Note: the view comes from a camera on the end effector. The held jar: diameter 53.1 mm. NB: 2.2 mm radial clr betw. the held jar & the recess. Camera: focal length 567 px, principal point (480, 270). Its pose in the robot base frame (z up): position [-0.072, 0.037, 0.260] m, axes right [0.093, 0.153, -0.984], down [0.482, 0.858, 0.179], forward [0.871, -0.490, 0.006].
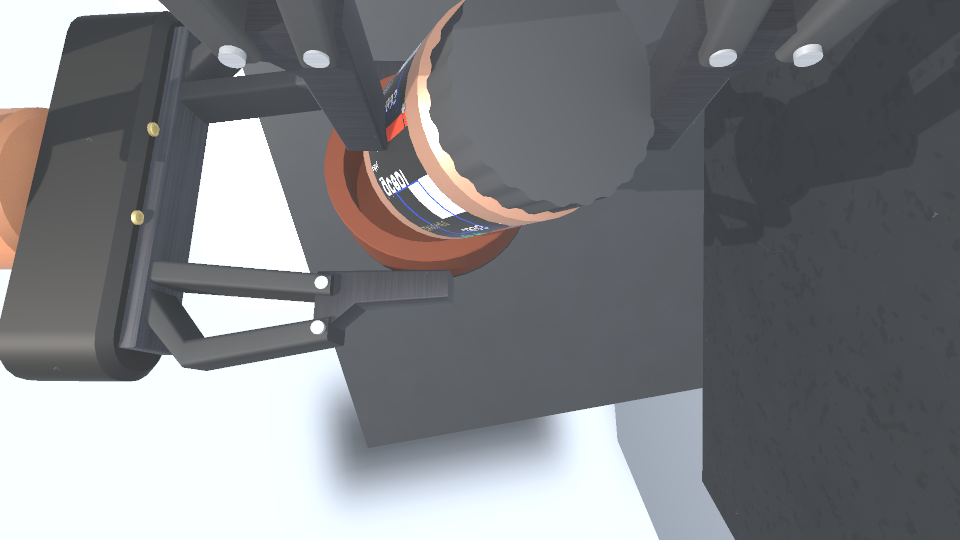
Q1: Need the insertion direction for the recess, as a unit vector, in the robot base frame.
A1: [0.97, -0.26, 0.05]
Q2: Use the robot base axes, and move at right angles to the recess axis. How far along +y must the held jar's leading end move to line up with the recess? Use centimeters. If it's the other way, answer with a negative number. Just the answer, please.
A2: -0.47
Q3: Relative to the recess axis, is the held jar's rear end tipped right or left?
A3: right
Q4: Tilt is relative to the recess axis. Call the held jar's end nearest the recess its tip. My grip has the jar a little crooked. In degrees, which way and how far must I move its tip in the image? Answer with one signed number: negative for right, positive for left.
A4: -22°
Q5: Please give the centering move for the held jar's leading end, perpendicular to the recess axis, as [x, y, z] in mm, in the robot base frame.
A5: [-1.5, -4.7, 5.5]
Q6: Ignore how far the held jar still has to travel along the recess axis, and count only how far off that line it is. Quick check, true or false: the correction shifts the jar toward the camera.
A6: False
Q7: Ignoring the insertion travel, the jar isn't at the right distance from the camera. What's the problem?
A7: It's too close to the camera.
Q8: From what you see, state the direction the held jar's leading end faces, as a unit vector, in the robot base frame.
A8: [0.77, -0.48, 0.42]
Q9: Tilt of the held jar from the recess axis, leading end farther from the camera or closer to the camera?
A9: farther
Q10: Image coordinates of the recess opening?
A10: (429, 159)
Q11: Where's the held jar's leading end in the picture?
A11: (446, 154)
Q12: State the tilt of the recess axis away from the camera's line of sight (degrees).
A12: 26
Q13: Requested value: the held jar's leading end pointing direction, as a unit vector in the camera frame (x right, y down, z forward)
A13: [-0.42, 0.03, 0.91]
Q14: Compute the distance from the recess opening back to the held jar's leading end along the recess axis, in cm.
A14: 1.16
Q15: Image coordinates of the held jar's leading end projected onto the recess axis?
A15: (426, 143)
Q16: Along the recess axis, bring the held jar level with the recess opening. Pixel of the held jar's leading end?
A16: (448, 170)
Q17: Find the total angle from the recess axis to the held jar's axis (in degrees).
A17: 28
